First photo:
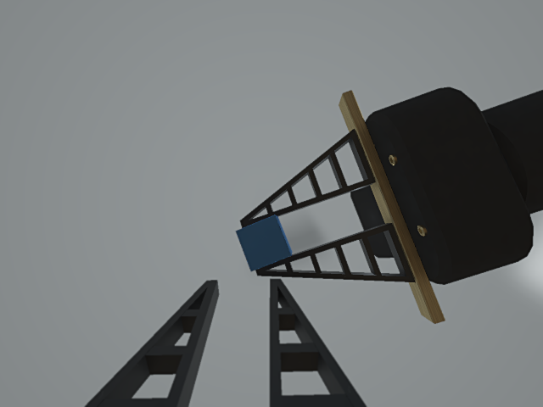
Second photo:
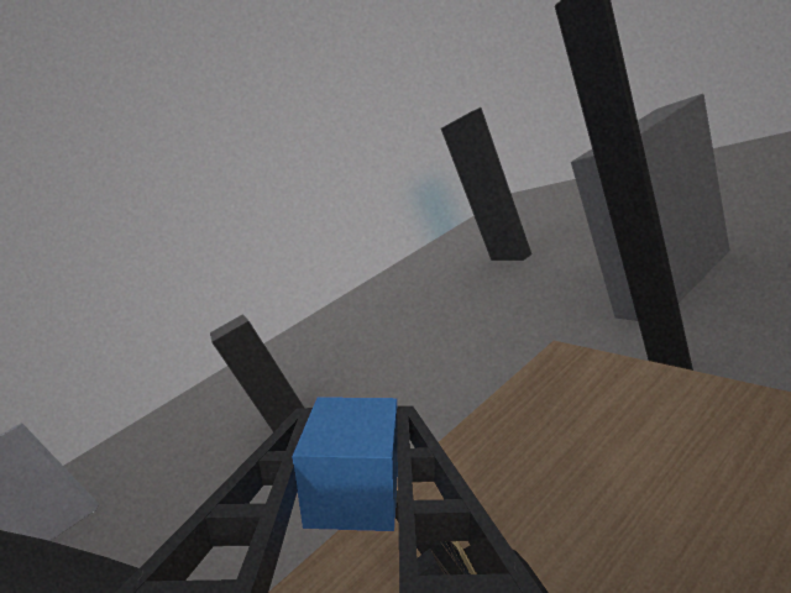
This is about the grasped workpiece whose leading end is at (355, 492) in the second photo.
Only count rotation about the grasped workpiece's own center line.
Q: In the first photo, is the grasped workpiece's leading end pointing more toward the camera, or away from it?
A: toward
